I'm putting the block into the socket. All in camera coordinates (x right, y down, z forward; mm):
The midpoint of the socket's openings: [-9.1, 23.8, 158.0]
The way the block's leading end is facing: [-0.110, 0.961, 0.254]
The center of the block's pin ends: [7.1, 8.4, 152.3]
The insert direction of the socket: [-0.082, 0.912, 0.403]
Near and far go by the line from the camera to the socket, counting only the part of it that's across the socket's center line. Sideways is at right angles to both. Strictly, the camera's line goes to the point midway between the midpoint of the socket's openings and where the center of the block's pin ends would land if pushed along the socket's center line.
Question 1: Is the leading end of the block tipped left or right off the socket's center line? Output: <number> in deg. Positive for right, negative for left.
-1

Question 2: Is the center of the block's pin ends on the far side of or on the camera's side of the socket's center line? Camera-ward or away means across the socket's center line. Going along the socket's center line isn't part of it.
Far side

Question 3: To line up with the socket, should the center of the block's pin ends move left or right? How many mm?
Left, 14.8 mm

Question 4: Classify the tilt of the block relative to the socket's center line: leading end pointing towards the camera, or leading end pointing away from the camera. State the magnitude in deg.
Towards, 9°
